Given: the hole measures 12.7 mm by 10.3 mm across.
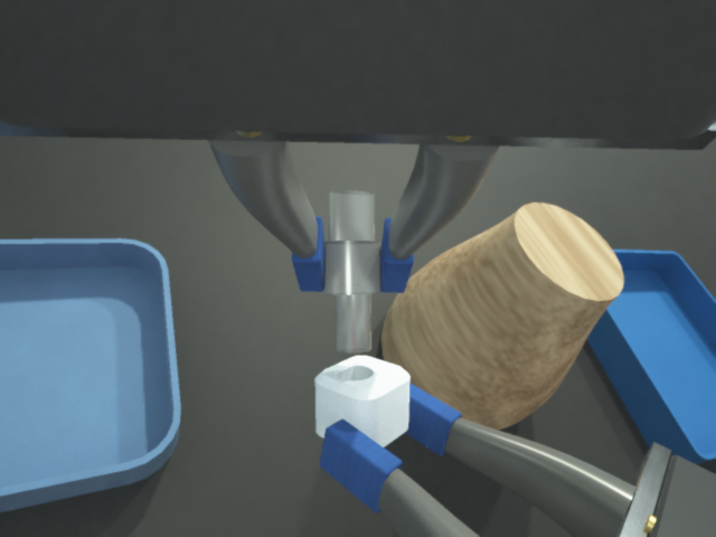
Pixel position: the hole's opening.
[354, 372]
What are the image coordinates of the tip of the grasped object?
[354, 350]
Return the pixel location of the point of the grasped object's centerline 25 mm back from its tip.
[352, 272]
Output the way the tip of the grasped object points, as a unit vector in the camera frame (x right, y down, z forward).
[0.02, 1.00, 0.00]
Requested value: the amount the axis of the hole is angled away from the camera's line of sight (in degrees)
66
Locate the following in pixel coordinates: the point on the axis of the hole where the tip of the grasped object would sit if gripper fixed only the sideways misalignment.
[354, 350]
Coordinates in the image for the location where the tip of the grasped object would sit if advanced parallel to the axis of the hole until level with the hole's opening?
[354, 372]
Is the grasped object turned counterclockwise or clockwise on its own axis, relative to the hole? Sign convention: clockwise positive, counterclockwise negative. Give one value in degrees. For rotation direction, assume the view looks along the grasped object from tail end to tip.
+21
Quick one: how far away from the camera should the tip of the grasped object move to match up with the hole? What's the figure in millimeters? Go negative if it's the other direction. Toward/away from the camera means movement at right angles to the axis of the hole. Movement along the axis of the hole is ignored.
0.0
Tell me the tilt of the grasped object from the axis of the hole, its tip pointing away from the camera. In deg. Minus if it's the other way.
-12
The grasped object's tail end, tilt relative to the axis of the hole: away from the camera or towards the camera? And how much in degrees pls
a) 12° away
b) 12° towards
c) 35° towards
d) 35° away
a
